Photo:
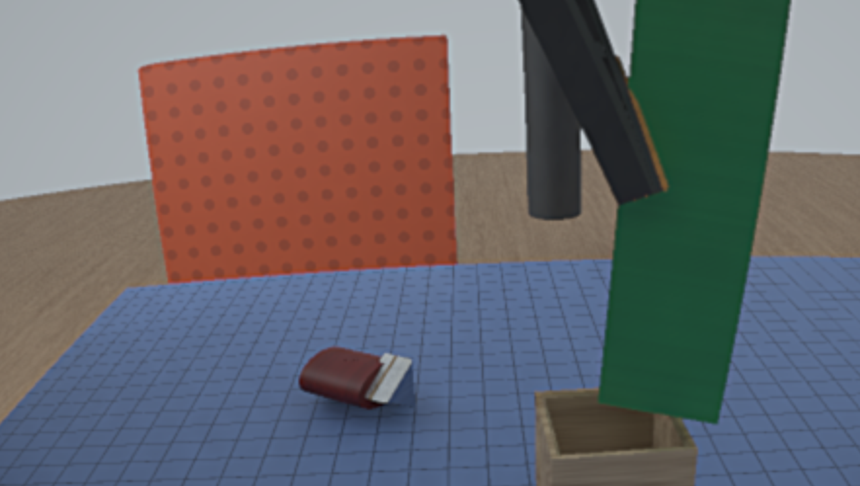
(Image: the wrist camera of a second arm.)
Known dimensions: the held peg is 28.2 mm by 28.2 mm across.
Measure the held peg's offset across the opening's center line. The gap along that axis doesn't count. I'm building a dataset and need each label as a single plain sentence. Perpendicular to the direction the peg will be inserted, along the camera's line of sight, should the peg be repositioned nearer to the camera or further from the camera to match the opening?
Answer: It should be repositioned nearer to the camera.
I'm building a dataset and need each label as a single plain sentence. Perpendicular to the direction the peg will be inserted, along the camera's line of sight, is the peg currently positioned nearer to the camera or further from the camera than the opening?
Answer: It is positioned further from the camera.
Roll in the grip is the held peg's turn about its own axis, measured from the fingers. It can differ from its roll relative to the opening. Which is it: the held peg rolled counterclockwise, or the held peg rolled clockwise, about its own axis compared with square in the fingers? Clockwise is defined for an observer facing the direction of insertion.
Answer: counterclockwise
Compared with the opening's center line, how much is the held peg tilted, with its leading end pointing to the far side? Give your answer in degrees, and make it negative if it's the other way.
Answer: 8.3
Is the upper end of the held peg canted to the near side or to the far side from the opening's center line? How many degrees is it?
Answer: 8.3° to the near side
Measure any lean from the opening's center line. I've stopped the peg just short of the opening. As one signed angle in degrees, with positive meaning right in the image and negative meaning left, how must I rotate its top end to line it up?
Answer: -4.3°
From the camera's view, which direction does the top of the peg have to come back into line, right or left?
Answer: Left
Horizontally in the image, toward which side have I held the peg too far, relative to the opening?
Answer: The right.
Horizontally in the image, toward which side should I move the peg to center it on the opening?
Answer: The left.
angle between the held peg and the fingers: 33.6°
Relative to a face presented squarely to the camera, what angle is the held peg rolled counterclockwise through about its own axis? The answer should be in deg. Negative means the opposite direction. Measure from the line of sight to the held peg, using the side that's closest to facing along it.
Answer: -1.8
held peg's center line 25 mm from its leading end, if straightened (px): (670, 282)
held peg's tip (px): (664, 380)
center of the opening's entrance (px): (611, 418)
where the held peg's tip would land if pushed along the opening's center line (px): (662, 415)
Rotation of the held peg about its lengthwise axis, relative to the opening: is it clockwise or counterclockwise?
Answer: clockwise
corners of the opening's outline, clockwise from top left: (544, 395), (656, 388), (685, 444), (560, 453)
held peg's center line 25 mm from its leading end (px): (678, 289)
